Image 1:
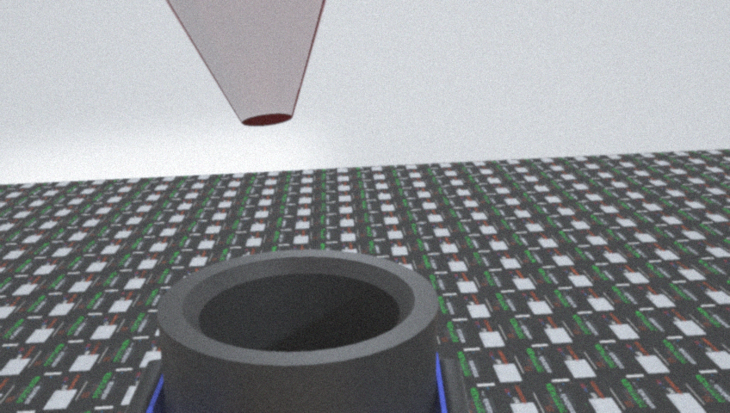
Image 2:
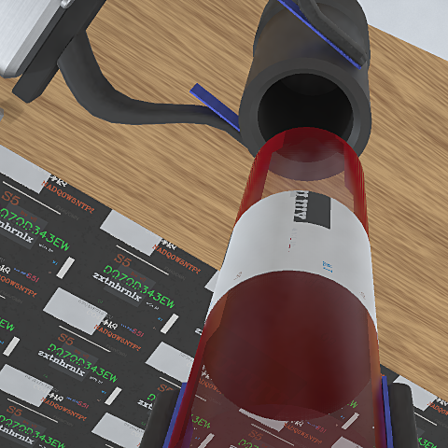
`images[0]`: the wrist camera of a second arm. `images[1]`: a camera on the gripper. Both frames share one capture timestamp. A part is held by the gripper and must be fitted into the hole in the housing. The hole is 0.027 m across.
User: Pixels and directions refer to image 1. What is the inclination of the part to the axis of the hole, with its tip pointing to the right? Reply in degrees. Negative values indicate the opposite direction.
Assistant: 6

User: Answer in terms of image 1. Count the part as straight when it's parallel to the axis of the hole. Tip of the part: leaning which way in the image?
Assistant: Right

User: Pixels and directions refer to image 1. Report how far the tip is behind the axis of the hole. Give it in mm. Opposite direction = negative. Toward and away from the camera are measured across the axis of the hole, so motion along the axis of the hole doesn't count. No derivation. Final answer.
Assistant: 0.5

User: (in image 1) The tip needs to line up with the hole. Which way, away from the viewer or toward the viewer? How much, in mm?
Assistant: toward, 0.5 mm

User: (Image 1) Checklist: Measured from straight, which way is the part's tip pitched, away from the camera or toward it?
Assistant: The tip is pitched 3° away from the camera.

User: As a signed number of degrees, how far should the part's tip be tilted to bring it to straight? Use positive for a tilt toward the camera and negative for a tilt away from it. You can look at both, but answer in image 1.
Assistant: +3°

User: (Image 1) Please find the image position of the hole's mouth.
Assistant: (299, 297)

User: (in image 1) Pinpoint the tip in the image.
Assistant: (267, 119)

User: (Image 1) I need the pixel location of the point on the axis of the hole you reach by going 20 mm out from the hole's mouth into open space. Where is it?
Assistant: (295, 151)

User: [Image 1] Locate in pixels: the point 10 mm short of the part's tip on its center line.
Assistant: (255, 39)

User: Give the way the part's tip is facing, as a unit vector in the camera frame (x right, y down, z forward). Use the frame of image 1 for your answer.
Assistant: [0.09, 0.93, 0.35]

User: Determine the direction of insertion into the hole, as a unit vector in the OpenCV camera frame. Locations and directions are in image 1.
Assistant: [0.00, 0.96, 0.29]

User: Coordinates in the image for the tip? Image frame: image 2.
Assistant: (310, 149)

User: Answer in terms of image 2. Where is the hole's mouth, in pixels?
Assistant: (305, 121)

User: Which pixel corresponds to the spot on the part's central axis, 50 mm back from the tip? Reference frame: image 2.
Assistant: (302, 230)

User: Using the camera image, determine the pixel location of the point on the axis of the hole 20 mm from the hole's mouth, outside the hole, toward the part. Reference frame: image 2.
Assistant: (302, 152)

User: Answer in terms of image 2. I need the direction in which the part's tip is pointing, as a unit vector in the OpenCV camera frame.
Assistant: [-0.04, -0.40, 0.92]

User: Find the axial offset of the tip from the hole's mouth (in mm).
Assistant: 24.1 mm

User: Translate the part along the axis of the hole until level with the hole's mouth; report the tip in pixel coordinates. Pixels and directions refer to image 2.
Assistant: (313, 113)

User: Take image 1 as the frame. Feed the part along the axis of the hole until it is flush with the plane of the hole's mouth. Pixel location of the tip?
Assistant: (274, 296)

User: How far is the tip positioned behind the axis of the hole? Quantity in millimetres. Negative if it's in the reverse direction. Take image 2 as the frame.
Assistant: -2.9

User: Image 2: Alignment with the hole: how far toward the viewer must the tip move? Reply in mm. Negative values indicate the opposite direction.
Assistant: -2.9
